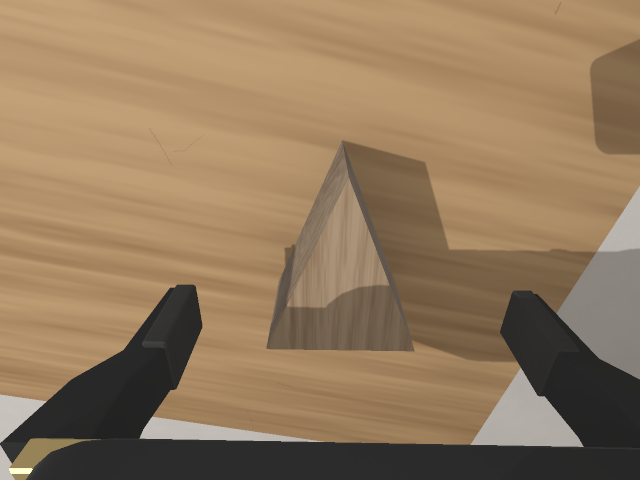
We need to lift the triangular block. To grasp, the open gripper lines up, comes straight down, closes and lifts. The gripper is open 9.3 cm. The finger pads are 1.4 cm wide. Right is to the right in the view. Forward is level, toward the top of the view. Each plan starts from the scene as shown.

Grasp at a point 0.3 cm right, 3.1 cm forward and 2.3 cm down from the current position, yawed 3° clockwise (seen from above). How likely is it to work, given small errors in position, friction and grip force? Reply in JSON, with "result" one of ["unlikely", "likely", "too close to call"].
{"result": "likely"}

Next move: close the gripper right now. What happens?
The fingers miss it, and close on air.

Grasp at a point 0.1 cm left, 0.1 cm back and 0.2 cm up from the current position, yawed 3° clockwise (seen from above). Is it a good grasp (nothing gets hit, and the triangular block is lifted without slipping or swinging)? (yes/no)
no

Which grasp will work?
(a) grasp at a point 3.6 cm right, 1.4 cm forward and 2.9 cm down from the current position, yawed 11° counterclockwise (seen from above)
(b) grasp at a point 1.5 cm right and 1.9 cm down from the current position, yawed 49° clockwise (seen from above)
(b)

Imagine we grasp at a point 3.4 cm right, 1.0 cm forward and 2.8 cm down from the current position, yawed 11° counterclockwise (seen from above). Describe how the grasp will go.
A finger hits the triangular block on the way in.

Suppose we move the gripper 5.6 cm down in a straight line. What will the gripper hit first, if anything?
The table
